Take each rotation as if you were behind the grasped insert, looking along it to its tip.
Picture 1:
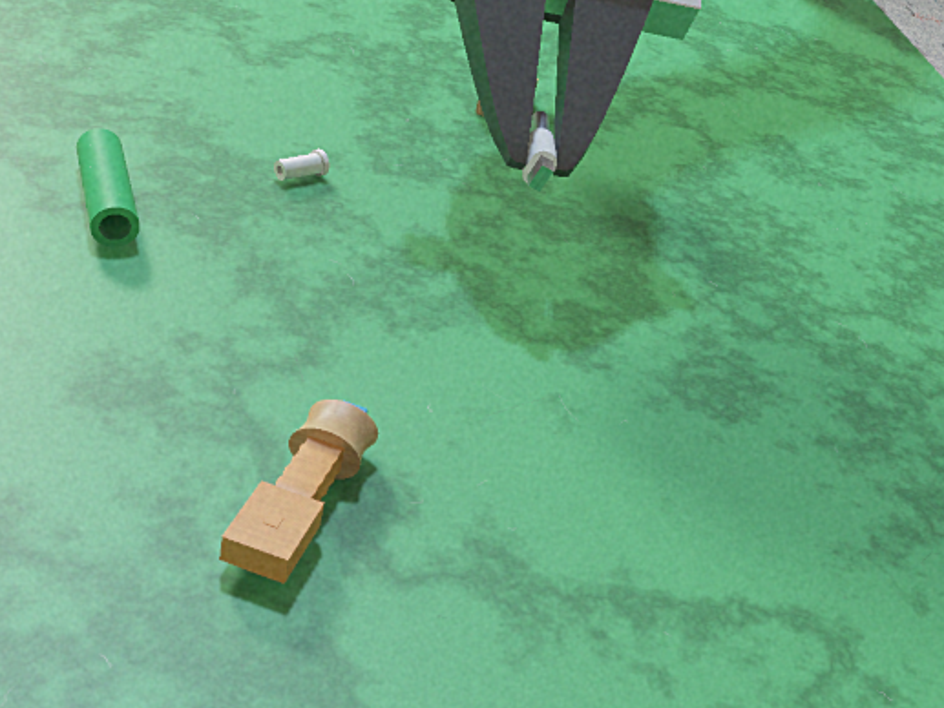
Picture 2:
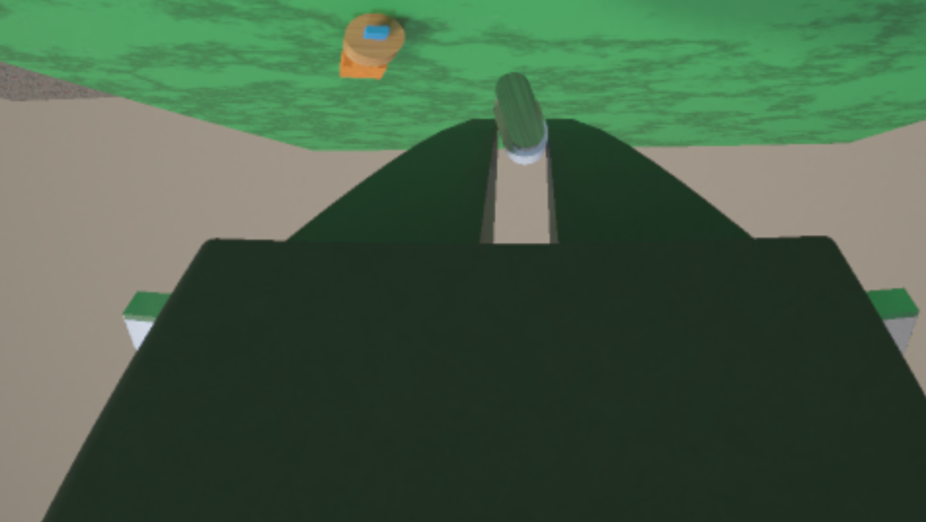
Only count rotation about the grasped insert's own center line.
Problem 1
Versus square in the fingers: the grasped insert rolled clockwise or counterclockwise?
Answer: Counterclockwise
